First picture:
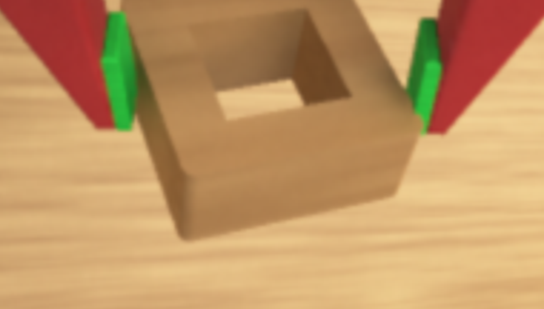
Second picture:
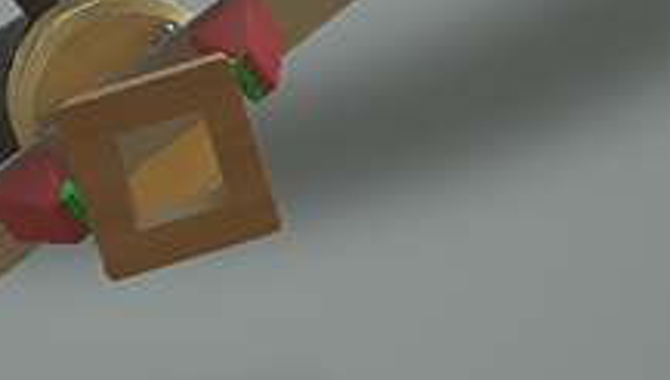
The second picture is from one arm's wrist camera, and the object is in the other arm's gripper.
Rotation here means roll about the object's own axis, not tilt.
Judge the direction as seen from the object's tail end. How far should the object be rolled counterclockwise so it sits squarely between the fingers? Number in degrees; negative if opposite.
-20
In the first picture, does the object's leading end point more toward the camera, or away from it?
Away
